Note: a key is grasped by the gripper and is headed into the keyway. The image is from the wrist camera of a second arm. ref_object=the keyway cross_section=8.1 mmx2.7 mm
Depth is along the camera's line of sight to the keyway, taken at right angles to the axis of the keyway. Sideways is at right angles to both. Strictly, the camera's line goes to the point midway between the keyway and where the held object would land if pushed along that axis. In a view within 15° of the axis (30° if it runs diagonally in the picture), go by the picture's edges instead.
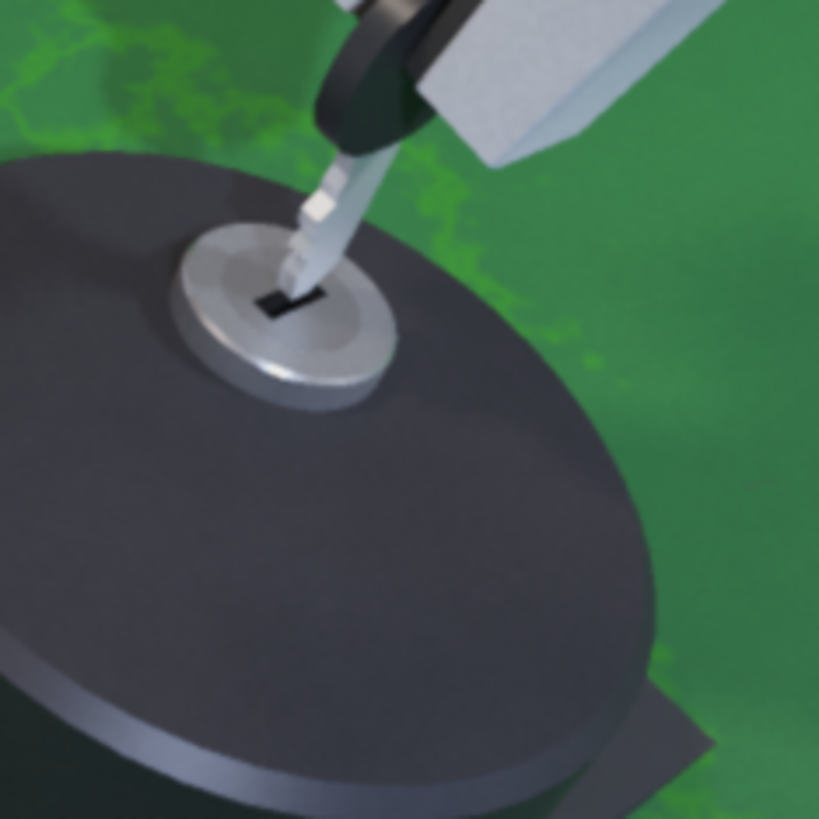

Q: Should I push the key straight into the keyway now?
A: Yes. It's lined up and straight, so guide it straight in.

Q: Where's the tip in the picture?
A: (292, 288)

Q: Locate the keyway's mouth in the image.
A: (290, 298)

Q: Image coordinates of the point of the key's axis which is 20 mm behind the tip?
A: (376, 127)

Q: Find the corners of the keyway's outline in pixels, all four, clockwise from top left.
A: (251, 301), (309, 276), (329, 295), (271, 321)

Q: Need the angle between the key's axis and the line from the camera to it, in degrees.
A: 52

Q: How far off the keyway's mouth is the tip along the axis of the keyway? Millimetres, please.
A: 1.2 mm

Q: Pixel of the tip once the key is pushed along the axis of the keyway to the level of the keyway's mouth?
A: (287, 297)
